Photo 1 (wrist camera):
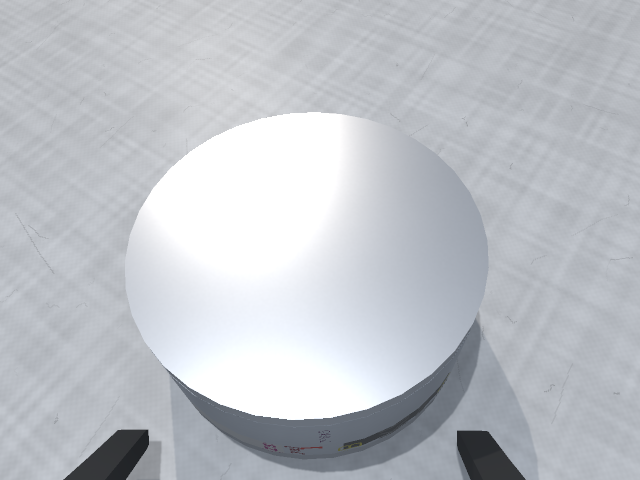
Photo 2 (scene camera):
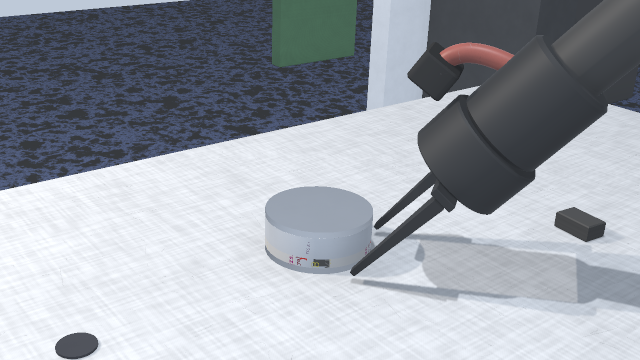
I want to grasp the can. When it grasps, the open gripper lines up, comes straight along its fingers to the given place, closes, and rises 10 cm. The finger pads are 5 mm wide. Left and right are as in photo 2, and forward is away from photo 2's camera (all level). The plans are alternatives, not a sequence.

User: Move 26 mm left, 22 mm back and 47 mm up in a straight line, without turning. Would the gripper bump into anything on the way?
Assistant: Yes.

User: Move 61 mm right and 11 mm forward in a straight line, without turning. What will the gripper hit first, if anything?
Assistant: Nothing

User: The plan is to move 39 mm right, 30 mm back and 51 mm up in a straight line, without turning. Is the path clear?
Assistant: Yes

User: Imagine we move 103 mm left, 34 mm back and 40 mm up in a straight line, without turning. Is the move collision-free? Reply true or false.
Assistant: false

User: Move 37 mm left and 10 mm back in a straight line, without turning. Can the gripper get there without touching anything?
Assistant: No
